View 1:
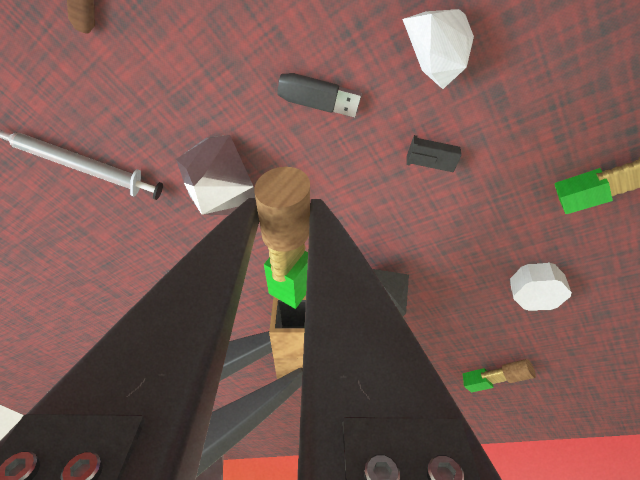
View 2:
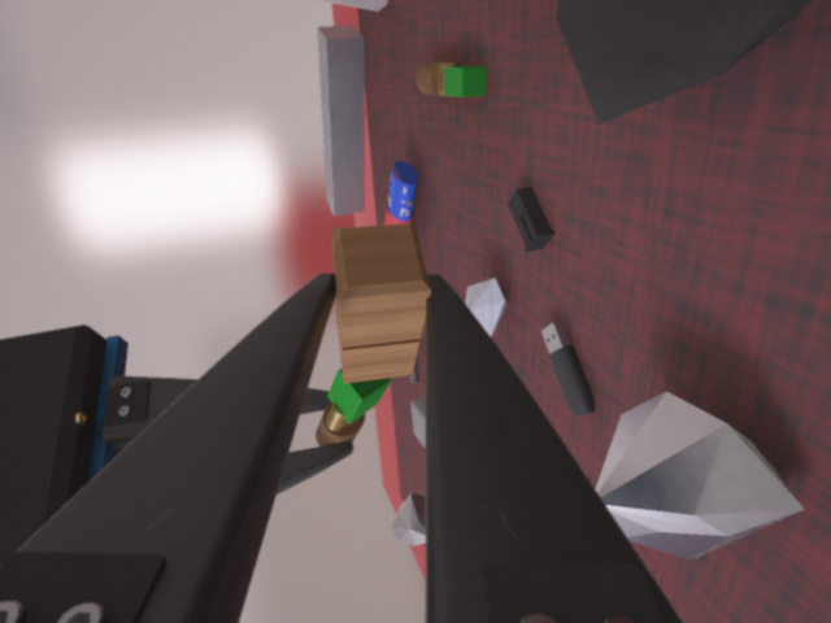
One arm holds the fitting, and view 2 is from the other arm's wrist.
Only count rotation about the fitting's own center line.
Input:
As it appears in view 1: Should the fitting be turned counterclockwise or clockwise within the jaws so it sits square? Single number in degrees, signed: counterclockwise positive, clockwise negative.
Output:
31
